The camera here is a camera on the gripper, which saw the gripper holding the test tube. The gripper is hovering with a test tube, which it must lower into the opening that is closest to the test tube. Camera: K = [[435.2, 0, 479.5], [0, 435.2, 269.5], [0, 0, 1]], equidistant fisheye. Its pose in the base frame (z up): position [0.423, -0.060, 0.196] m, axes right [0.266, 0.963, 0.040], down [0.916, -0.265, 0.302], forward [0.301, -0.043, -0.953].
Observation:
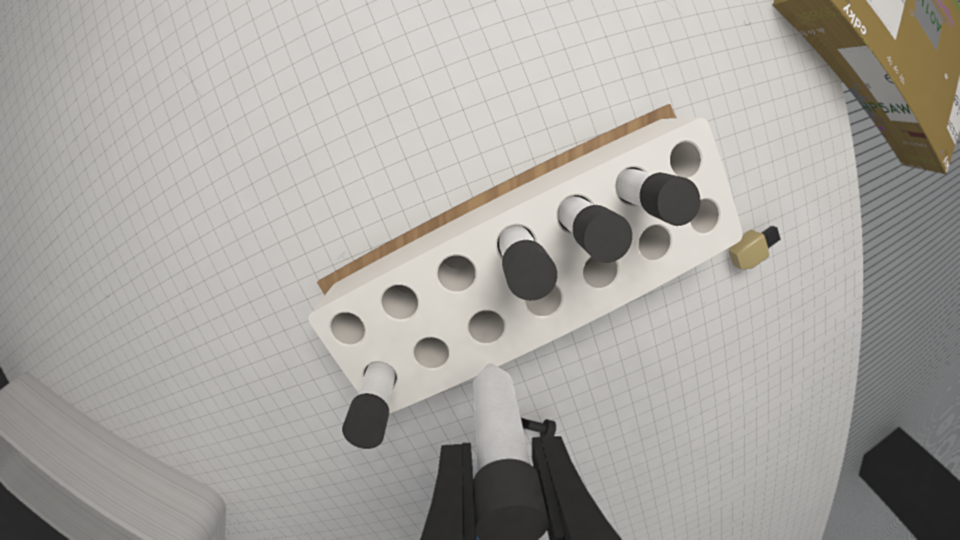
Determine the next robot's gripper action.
It's lined up and straight, so push it straight in.
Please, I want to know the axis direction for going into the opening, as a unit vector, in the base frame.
[0.00, 0.00, -1.00]
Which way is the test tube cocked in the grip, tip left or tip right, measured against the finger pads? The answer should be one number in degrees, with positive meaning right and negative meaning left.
0.0
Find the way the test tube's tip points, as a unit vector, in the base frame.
[0.00, -0.01, -1.00]
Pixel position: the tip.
(490, 367)
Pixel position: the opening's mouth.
(486, 327)
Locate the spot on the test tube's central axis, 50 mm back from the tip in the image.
(504, 470)
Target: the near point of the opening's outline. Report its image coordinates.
(484, 311)
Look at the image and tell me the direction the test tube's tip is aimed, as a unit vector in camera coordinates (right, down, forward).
[-0.05, -0.30, 0.95]
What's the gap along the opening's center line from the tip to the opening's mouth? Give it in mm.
30.0 mm
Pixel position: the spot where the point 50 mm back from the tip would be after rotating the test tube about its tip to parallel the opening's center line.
(503, 471)
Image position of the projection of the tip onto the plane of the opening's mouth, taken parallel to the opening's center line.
(485, 329)
